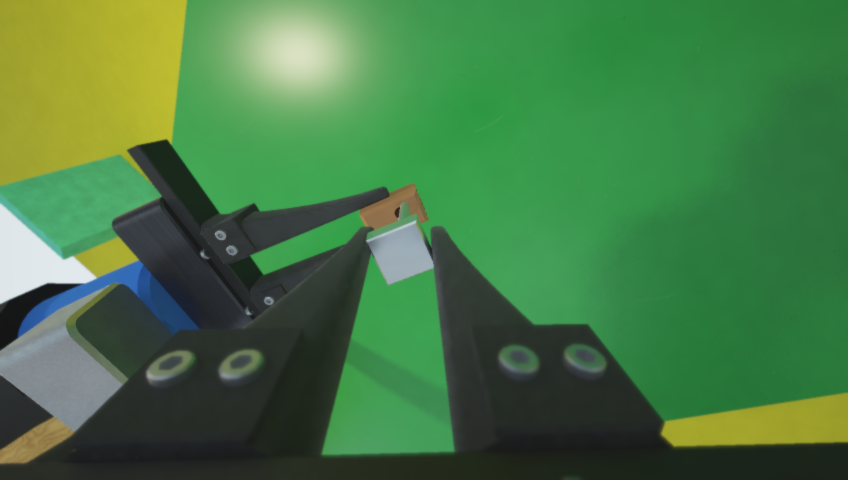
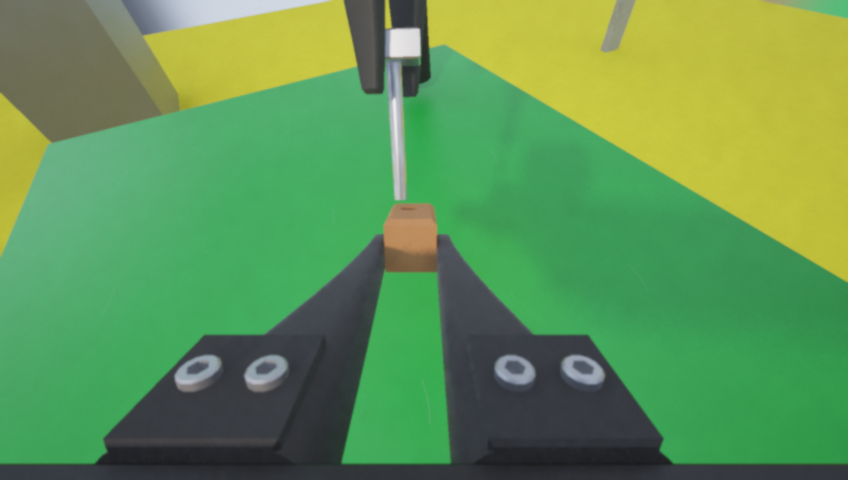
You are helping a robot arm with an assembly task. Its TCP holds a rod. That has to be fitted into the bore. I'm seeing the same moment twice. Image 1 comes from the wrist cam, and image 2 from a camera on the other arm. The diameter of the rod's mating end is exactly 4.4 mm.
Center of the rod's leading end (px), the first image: x=405, y=206
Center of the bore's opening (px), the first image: x=400, y=213
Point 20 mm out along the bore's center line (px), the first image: x=402, y=229
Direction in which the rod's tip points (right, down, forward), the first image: [-0.03, -0.39, 0.92]
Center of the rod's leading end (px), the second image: x=400, y=198
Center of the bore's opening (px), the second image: x=408, y=208
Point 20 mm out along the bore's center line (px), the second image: x=407, y=146
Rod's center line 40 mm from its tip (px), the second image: x=393, y=67
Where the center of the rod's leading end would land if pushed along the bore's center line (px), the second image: x=401, y=206
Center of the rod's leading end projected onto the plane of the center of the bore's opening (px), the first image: x=405, y=204
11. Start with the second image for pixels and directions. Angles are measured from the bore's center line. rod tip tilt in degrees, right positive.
1.8
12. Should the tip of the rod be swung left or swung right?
It should be swung left.
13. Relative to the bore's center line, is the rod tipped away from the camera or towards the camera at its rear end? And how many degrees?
Towards, 3.7°
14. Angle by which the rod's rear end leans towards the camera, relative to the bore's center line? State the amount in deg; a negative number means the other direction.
+3.7
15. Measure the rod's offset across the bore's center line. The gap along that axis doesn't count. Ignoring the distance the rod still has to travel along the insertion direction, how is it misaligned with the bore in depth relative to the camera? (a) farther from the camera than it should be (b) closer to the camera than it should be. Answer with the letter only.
a
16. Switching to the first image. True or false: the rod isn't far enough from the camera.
True
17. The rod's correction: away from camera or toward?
Away from the camera.
